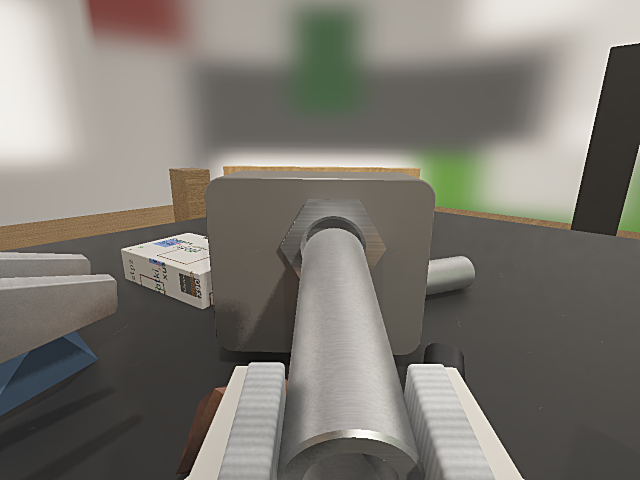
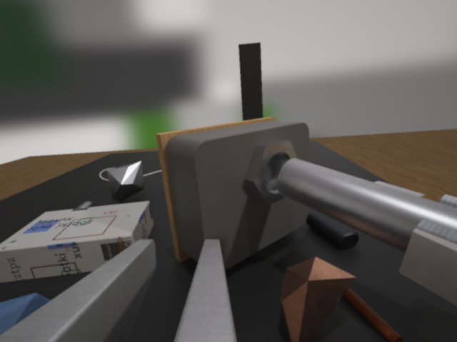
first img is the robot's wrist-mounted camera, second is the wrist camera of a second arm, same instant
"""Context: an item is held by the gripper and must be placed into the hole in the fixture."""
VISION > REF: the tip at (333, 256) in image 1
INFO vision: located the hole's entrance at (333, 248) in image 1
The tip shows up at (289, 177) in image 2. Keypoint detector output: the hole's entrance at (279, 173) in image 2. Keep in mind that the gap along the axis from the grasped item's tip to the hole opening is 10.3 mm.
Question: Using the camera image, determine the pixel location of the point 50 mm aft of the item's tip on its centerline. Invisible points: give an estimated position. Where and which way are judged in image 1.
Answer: (338, 322)

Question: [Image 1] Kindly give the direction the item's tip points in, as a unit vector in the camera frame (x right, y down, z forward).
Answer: [0.00, -0.39, 0.92]

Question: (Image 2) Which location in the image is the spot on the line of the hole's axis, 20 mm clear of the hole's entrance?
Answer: (300, 178)

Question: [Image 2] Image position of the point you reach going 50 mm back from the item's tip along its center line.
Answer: (359, 203)

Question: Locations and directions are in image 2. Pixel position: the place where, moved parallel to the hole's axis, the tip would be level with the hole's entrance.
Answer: (279, 174)

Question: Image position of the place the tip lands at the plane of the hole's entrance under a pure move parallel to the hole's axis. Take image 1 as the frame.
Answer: (333, 250)

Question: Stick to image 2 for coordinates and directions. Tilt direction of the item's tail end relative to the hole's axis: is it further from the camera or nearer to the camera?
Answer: further

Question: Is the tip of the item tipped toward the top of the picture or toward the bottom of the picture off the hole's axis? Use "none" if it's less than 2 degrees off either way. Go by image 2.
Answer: up

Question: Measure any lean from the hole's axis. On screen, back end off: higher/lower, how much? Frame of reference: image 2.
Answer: Lower, 5.9°
